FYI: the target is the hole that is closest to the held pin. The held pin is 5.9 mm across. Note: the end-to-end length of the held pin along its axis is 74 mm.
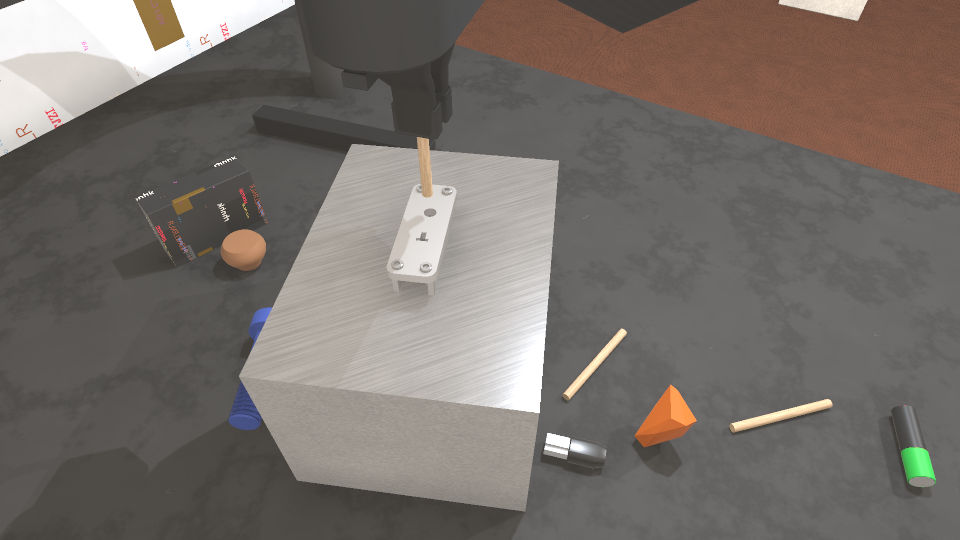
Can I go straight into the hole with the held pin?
Yes. It's lined up and straight, so push it straight in.
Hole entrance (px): [430, 212]
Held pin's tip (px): [427, 194]
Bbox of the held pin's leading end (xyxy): [422, 190, 432, 197]
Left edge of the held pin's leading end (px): [422, 194]
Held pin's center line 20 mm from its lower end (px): [425, 164]
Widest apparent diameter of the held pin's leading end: 11 px
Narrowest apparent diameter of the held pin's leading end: 7 px
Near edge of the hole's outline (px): [430, 216]
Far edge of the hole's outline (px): [429, 208]
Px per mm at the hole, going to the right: 1.8
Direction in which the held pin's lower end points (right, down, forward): [0.00, 0.68, 0.74]
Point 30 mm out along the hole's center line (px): [426, 169]
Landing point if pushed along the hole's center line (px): [429, 212]
